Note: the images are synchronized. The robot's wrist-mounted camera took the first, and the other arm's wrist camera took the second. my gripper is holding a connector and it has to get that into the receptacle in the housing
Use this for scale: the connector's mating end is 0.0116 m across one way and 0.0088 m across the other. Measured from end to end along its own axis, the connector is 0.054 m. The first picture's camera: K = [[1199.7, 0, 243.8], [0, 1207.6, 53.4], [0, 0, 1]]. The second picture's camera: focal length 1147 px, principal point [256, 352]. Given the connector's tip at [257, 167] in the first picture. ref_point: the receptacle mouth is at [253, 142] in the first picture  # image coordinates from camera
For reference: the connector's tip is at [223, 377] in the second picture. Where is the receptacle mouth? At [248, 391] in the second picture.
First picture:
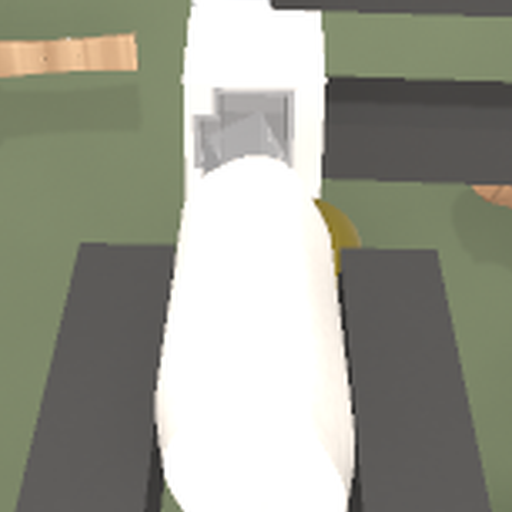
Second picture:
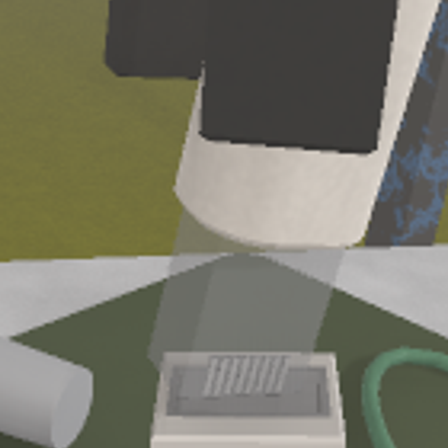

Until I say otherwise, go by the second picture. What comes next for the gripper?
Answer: Tilt the connector's rear end 14° to the left, pivoting on its tip. Roll it 28° clockwise, as seen from its rear end. Shift the connector 2.2 mm to the right. Then slide it straight in.
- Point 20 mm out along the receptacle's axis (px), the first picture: [251, 264]
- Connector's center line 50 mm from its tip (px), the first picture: [255, 447]
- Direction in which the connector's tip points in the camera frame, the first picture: [0.01, -0.30, 0.95]
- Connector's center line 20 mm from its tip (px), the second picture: [284, 157]
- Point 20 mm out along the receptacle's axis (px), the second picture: [251, 168]
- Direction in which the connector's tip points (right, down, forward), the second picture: [-0.25, 0.86, 0.45]
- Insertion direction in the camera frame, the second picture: [-0.01, 0.88, 0.47]
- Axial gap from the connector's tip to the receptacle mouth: 1.7 mm
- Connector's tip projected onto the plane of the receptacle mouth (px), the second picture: [223, 393]
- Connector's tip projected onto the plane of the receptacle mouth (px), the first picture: [257, 158]
